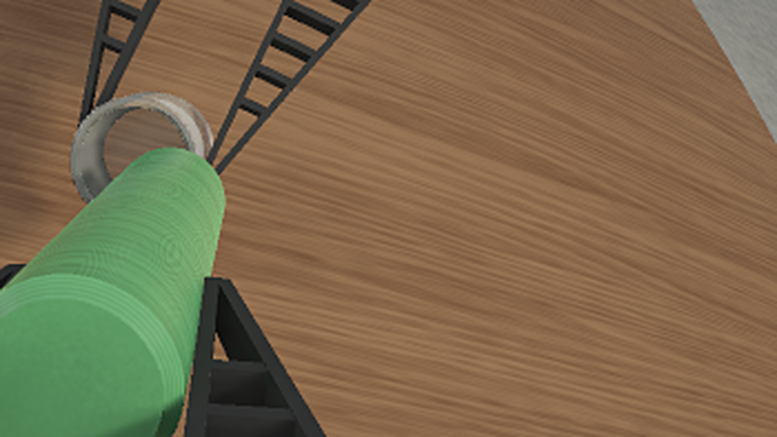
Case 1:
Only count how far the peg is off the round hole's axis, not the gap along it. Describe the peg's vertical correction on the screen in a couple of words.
Move it up

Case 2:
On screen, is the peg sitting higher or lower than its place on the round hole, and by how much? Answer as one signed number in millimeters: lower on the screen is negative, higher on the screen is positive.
-7.2 mm

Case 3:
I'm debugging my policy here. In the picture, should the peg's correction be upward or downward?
Upward

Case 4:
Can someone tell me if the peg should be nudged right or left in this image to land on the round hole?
It should be nudged left.

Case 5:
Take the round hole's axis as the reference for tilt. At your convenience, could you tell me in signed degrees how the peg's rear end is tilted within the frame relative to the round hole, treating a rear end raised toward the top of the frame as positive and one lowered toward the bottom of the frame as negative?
-5°

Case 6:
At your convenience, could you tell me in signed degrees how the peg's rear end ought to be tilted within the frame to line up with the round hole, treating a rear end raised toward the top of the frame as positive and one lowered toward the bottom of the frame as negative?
+5°
